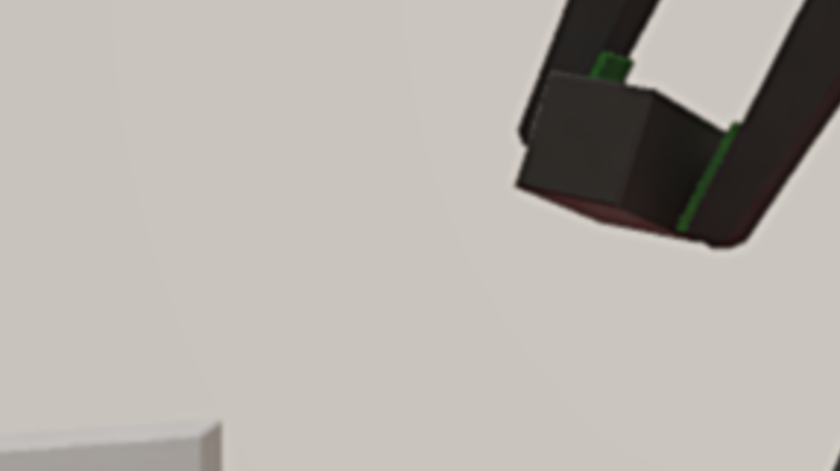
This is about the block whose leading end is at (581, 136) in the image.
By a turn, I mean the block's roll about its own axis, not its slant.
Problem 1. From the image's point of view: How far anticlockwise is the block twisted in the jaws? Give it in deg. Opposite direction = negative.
15.3
